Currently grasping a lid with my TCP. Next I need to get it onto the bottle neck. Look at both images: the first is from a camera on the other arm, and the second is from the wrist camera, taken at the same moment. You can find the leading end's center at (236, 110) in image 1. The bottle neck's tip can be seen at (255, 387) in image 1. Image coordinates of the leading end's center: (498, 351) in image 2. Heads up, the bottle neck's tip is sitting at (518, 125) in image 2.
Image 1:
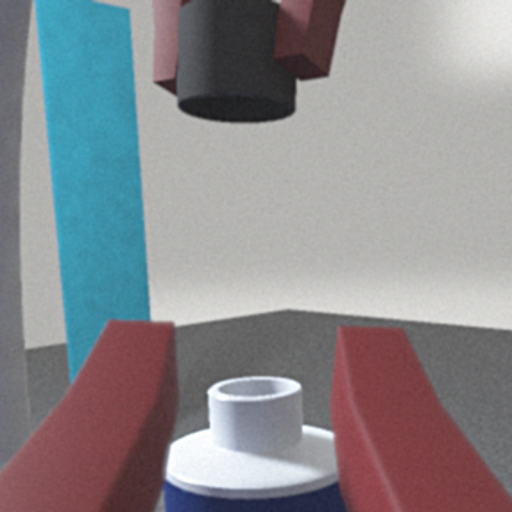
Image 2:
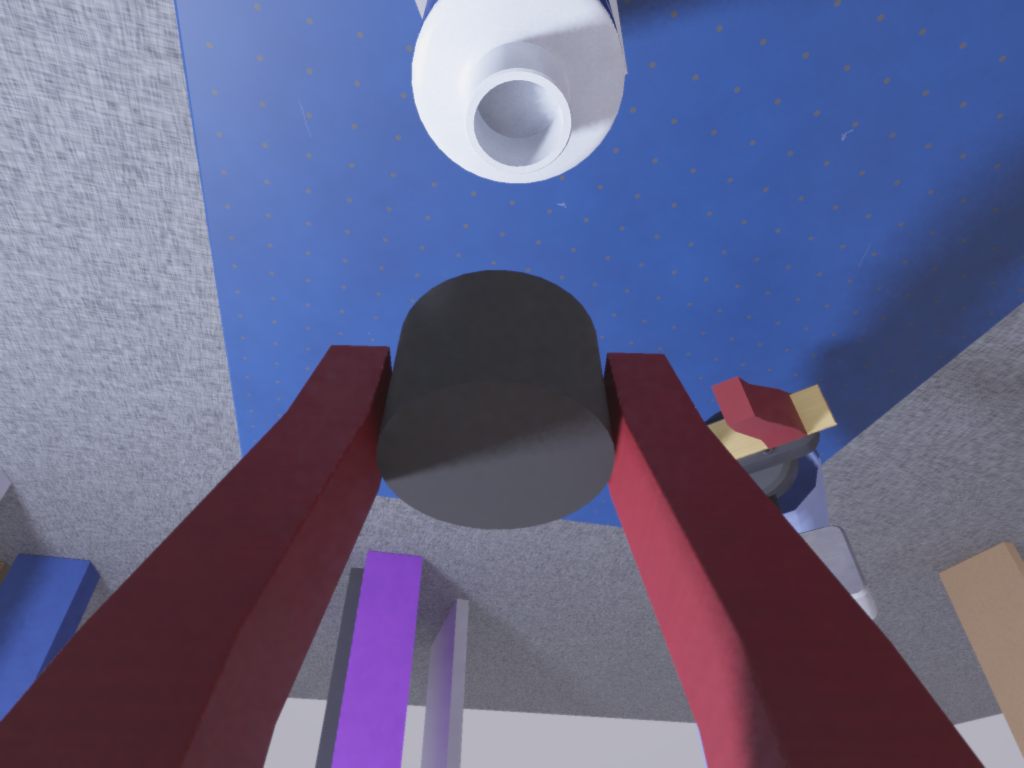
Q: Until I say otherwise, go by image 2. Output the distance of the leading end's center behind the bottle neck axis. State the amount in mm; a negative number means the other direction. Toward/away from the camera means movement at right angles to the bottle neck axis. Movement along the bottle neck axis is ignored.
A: -1.5
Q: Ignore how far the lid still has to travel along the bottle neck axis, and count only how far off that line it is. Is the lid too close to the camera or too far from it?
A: Too close
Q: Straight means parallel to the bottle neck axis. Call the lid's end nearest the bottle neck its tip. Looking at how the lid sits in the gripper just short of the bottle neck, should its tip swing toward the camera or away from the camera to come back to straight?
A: Its tip should swing 5.8° toward the camera.
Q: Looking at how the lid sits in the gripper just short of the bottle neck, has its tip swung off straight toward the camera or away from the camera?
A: Its tip has swung 5.8° away from the camera.
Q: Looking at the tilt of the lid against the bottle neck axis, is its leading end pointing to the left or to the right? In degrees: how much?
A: left, 0.1°
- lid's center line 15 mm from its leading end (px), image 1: (237, 59)
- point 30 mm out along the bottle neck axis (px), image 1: (251, 296)
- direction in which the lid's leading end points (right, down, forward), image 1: [-0.02, 0.99, 0.12]
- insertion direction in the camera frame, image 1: [0.03, 0.98, 0.20]
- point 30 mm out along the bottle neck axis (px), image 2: (518, 186)
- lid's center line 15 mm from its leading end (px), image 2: (497, 411)
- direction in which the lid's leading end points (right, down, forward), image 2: [0.00, -0.70, 0.71]
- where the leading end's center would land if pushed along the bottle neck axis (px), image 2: (504, 120)
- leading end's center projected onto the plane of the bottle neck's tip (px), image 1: (248, 385)
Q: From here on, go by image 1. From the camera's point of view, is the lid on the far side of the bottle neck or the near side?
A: The far side
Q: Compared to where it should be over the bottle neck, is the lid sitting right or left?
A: left
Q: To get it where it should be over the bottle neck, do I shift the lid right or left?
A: right
